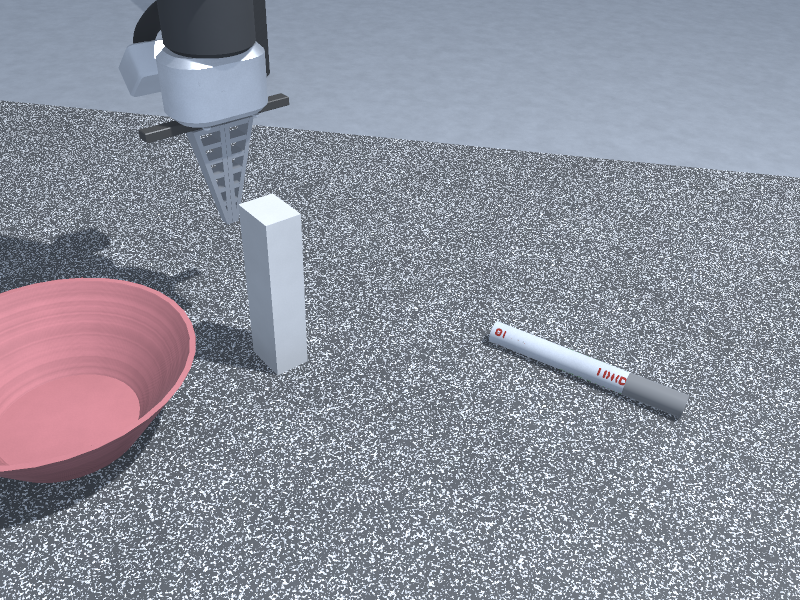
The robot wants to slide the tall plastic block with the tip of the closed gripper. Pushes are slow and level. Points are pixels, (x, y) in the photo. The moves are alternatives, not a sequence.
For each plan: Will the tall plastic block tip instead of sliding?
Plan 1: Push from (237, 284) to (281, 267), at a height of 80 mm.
Yes
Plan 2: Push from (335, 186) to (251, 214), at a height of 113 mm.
Yes
